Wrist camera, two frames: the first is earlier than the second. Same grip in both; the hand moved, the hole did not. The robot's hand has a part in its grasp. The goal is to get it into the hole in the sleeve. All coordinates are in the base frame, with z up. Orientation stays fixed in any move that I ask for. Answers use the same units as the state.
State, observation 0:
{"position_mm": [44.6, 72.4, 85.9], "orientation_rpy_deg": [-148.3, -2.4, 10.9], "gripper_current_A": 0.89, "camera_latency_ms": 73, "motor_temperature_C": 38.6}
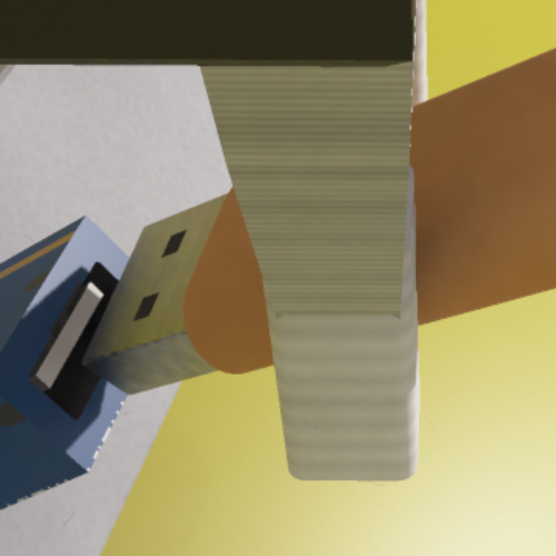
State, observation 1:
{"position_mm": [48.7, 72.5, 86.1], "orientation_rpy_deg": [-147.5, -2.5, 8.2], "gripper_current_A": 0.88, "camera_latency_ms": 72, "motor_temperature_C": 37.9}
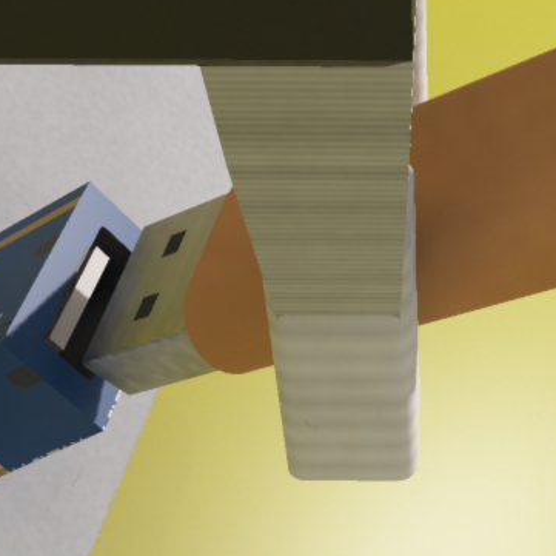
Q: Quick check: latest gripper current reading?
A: 0.88 A
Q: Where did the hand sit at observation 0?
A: [44.6, 72.4, 85.9]
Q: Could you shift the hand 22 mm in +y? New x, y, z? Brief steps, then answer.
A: Now at [48.7, 72.5, 86.1]
Move by [0.0, 22.0, 0.0]
x: 48.7 + 0.0 = 48.7
y: 72.5 + 22.0 = 94.5
z: 86.1 + 0.0 = 86.1
Answer: [48.7, 94.5, 86.1]
